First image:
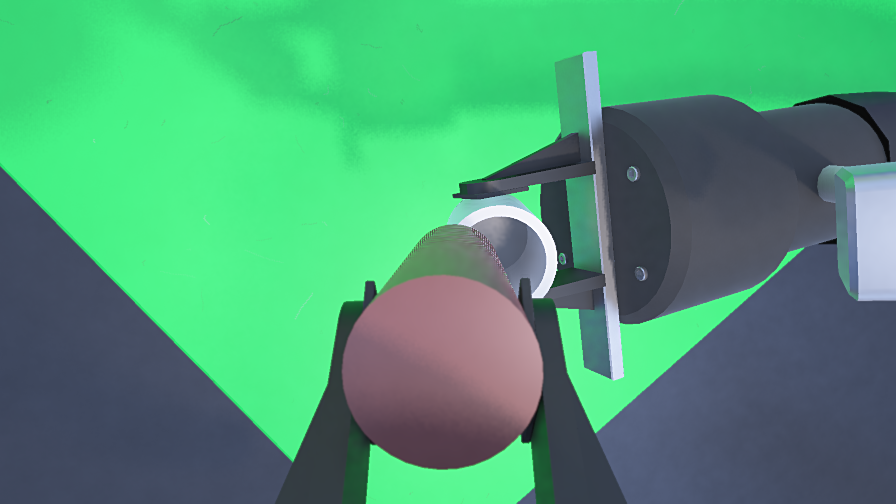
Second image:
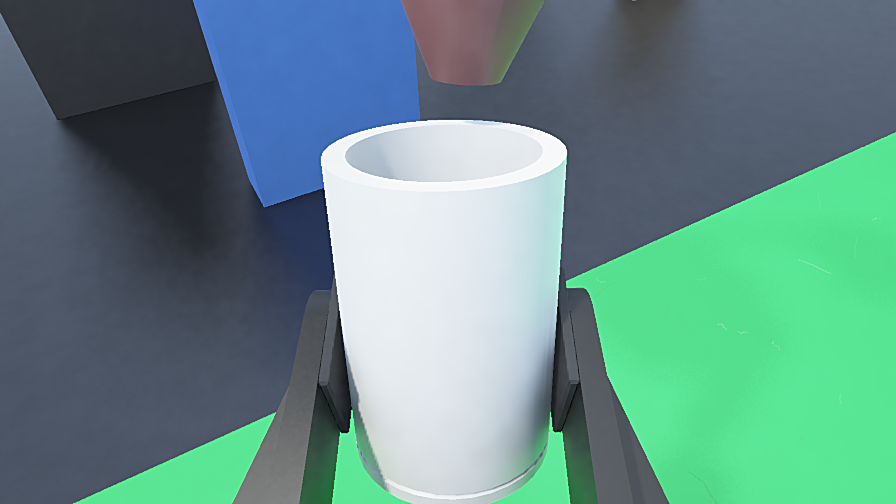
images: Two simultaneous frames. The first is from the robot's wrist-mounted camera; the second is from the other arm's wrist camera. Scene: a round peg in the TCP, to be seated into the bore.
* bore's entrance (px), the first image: [500, 262]
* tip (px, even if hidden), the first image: [454, 261]
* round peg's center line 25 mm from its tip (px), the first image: [453, 275]
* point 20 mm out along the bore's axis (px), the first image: [505, 278]
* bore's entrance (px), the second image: [443, 149]
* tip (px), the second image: [465, 78]
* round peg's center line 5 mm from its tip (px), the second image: [467, 43]
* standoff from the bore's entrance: 7.0 mm
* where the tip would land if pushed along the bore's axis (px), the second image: [466, 125]
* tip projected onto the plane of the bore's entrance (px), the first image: [454, 256]
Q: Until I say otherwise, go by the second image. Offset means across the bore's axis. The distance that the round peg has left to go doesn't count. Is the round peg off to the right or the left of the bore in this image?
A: The right
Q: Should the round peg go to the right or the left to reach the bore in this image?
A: The left
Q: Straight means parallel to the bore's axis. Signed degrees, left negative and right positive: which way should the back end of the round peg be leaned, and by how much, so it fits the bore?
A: -4.5°
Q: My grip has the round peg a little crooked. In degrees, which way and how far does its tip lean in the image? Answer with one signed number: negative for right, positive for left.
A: 4.5°
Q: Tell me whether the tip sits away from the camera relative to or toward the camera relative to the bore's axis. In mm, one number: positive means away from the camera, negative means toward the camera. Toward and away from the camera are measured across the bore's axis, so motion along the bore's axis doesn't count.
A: 12.6
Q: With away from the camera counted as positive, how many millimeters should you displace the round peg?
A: -12.6 mm
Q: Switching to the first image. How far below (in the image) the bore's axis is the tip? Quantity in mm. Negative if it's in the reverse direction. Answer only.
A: -1.5
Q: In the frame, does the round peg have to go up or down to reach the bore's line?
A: It has to go down in the frame.
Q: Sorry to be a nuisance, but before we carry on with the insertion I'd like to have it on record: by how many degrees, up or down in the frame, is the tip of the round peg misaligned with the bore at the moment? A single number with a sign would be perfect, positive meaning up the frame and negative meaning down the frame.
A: -4.4°
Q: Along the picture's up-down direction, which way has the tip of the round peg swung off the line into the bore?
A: Downward
